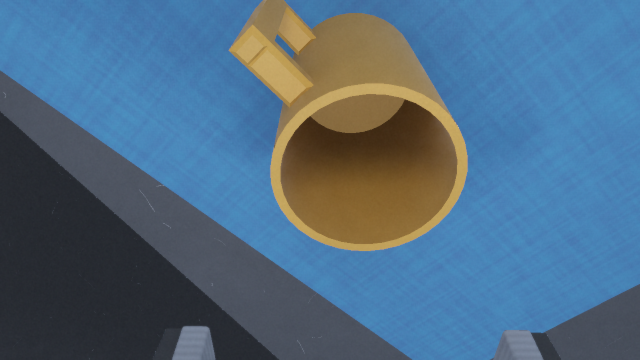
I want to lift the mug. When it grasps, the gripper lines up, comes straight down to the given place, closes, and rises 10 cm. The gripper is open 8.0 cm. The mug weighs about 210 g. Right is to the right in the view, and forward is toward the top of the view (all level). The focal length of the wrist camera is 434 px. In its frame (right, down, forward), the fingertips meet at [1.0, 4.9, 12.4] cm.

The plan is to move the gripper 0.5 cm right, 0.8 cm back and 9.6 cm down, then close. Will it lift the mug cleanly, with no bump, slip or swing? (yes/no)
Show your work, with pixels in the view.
Open fingertips: [270, 186] and [436, 188]
Their height above the table: 5.7 cm
Way in: clear.
The fingers overlap it by 4.5 cm from their tips.
They meet a corner or a slope.
That's too steep for friction to hold.
Answer: no

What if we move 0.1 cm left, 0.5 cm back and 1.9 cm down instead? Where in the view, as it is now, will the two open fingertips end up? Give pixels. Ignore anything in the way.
[225, 307] and [468, 310]

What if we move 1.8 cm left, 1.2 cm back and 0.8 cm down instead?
[167, 351] and [421, 354]
